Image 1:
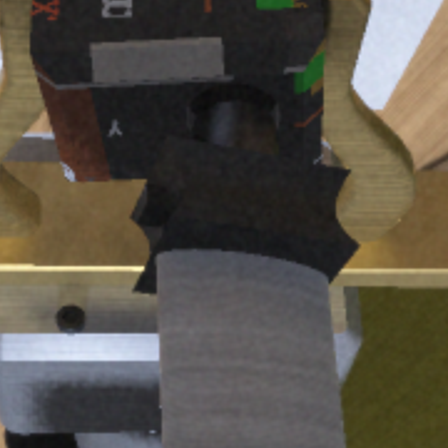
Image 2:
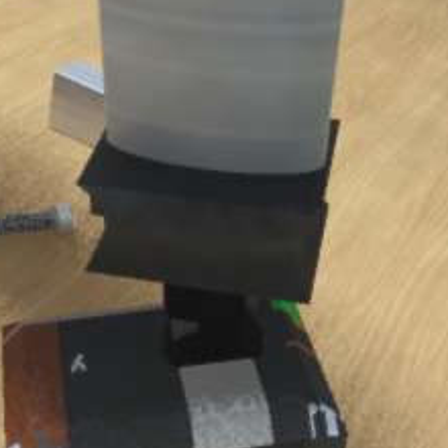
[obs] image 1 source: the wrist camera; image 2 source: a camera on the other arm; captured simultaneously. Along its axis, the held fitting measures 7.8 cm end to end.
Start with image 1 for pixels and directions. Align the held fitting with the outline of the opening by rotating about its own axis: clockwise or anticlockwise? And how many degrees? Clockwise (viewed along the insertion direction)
22° anticlockwise

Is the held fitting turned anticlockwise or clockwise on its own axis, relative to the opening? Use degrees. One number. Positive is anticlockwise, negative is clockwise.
-22

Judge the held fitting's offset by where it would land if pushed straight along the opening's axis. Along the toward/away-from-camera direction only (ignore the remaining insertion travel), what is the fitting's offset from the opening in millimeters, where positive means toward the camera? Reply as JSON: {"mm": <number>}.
{"mm": 2}

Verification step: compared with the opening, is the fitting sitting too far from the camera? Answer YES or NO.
NO

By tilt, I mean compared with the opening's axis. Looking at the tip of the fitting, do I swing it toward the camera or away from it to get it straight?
Away

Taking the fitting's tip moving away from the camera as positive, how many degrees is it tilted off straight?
-2°

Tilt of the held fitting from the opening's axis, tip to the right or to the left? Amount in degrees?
1° left
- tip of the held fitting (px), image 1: [234, 127]
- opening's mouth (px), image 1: [233, 117]
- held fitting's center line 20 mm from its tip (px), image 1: [244, 278]
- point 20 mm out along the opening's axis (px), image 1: [240, 259]
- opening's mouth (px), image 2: [212, 340]
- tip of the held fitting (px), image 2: [210, 307]
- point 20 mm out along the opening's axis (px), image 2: [212, 173]
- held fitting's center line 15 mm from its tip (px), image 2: [213, 186]
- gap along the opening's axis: 3 mm
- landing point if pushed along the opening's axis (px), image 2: [210, 329]
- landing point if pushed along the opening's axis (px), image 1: [232, 107]

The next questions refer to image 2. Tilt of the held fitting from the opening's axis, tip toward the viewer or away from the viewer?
away

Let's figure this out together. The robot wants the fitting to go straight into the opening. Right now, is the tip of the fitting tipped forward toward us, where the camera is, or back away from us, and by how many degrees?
Back away from us, 2 degrees.
